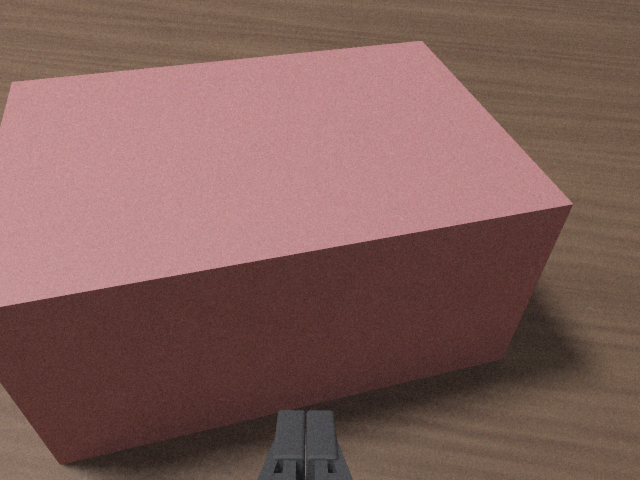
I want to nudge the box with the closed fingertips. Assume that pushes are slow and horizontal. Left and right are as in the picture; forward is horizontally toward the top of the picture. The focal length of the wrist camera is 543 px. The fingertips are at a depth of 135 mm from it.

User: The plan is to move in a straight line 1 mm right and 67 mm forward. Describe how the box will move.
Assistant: It slides, and turns counterclockwise by about 5° (seen from above).

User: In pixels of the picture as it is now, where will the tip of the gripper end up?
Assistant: (312, 236)

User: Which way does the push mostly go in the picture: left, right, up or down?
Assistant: up

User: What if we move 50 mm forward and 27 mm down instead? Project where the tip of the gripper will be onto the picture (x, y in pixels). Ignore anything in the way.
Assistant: (308, 325)

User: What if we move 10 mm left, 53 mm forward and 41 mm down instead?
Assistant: (281, 341)
